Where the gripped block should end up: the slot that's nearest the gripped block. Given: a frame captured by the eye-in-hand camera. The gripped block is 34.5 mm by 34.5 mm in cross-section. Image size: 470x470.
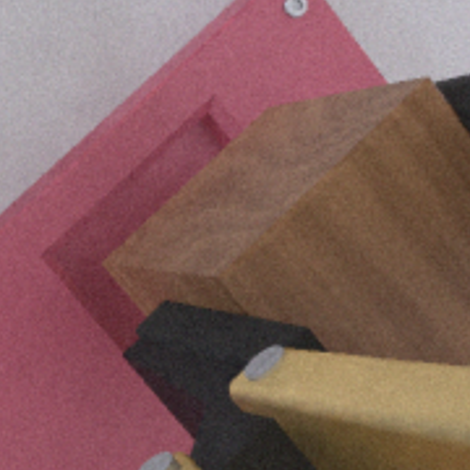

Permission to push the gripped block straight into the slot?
Yes. It's lined up and straight, so push it straight in.
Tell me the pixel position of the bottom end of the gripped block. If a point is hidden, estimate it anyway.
(254,271)
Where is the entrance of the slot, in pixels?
(203,264)
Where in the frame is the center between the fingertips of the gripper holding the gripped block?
(311,276)
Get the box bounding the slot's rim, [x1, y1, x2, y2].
[56, 111, 341, 416]
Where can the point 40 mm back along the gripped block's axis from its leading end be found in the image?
(411,287)
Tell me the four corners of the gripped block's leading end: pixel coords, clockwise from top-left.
(106,263), (265,114), (393,278), (243,425)
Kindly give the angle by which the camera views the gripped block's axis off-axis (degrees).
27°
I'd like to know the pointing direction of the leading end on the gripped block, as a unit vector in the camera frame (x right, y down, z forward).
[-0.21, -0.06, 0.98]
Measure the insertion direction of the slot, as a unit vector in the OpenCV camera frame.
[-0.21, -0.06, 0.98]
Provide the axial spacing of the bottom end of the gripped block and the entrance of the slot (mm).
18 mm
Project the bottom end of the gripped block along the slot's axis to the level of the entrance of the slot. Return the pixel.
(204,266)
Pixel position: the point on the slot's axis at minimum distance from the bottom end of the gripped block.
(252,269)
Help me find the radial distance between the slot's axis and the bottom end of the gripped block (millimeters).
0 mm
